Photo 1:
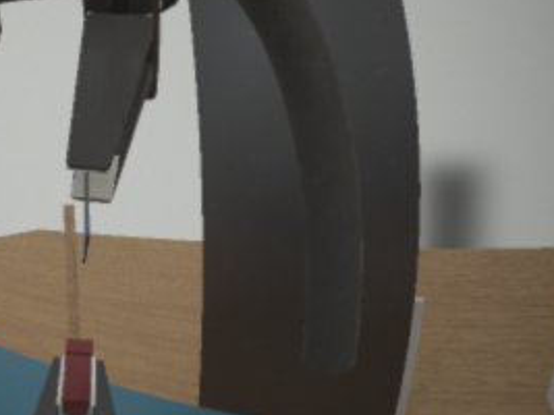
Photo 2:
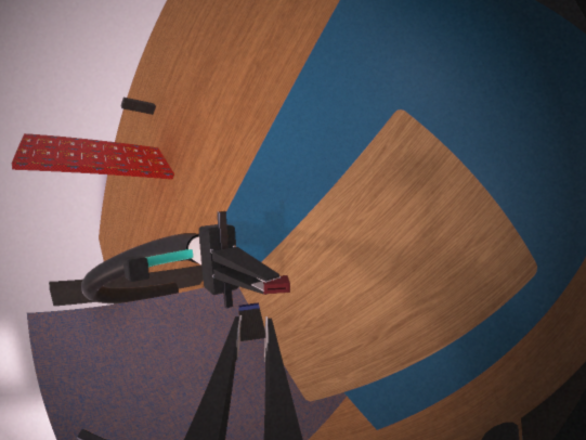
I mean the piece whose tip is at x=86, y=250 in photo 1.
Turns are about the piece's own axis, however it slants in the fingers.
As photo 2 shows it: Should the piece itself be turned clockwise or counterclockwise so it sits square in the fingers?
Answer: clockwise

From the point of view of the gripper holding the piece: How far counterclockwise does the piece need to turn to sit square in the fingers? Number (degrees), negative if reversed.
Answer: -10
